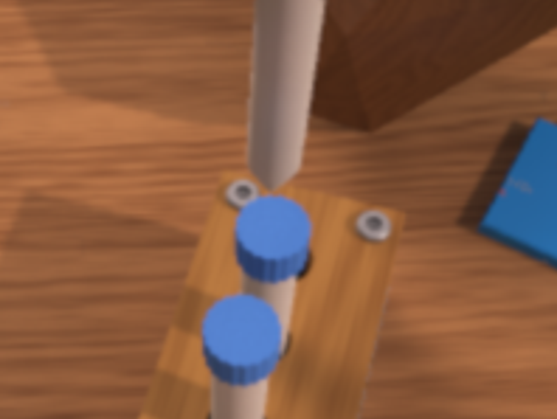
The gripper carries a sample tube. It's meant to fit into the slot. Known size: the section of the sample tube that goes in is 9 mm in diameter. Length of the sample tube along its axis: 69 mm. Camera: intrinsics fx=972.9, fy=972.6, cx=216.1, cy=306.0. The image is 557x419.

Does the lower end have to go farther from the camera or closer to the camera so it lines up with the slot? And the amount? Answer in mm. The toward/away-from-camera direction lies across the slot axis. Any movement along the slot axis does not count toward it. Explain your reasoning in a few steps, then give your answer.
Lower end at [270, 186], slot at [285, 258]
Gap along the axis ≈ 22.4 mm
Pushed straight in, it lands at [264, 252]
Its miss has a component of 4.1 px farther from the camera
Scale that way ≈ 4.5 px/mm
Offset = 4.1 / 4.5 = 0.9 mm
=> closer, 0.9 mm

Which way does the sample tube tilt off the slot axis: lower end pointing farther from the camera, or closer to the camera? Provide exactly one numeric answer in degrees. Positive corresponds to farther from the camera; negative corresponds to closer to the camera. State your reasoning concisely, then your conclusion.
Lower end at [270, 186]
30 mm back along its center line: [282, 74]
If it were straight, that would be at [281, 68]
The difference has a component of 5.6 px closer to the camera
At about 5.4 px/mm, that's 5.6 / 5.4 = 1.0 mm
Its rear end leans asin(1.0 / 30) = 2° that way, so its lower end points farther from the camera
=> 2

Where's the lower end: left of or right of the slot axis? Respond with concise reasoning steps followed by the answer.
Lower end at [270, 186], slot at [285, 258]
Gap along the axis ≈ 22.4 mm
Pushed straight in, it lands at [264, 252]
Its miss has a component of 21.0 px left
Scale that way ≈ 5.22 px/mm
Offset = 21.0 / 5.22 = 4.0 mm
=> left

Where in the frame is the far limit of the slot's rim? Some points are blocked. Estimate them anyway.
[287, 234]

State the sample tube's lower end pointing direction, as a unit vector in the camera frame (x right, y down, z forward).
[0.00, 0.43, 0.90]
